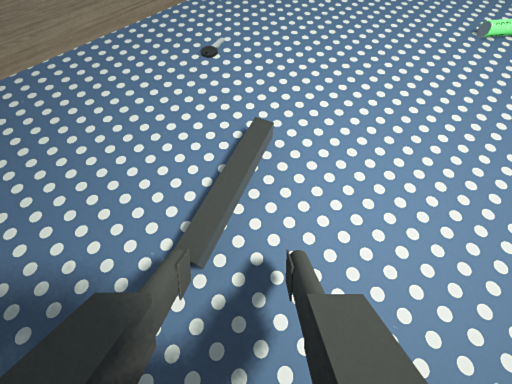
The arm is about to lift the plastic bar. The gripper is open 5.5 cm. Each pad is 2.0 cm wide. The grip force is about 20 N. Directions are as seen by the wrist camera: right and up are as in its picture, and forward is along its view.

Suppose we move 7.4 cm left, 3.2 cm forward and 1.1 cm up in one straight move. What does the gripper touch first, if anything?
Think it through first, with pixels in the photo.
Path of the gripper's tip: [238, 265] to [139, 235]
Height above the table: 2.8 cm to 0.5 cm
After 5.1 cm, a finger hits the plastic bar at [212, 234].
Answer: The plastic bar

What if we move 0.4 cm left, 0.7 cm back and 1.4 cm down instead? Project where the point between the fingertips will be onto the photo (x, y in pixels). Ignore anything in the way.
[229, 294]

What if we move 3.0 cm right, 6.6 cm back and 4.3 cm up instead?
[328, 188]

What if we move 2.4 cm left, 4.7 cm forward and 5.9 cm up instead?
[212, 170]
